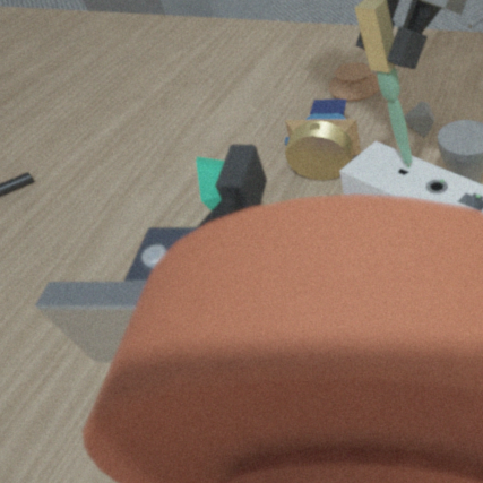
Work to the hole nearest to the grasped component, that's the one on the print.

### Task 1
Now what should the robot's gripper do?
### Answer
Swing the grasped component's upper end 8° to the right, pivoting on its tip. Turn it 6° clockwise, as seen from its upper end. Move the grasped component 2.5 mm to the left and 3.6 mm toward the viewer. Then slide it straight in.
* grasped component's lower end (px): (407, 162)
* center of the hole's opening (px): (402, 171)
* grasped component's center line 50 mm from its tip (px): (387, 75)
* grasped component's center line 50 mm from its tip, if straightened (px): (402, 71)
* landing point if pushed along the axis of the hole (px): (407, 166)
